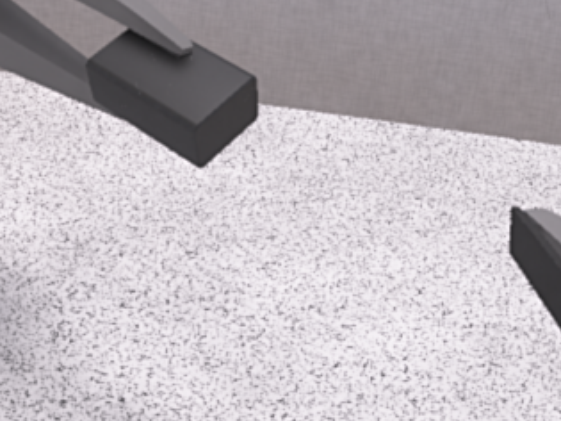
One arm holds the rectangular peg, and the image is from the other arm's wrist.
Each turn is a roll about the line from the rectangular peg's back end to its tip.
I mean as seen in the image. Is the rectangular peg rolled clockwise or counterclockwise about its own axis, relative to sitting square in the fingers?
counterclockwise
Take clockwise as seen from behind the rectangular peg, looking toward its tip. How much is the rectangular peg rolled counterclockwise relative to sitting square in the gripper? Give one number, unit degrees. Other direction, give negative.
-25
